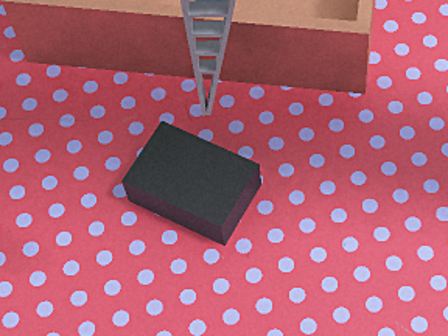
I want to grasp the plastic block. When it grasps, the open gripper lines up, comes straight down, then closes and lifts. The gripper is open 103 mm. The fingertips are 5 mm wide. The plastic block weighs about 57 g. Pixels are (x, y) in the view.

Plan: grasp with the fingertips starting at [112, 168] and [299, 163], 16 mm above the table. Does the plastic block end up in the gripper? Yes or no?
No
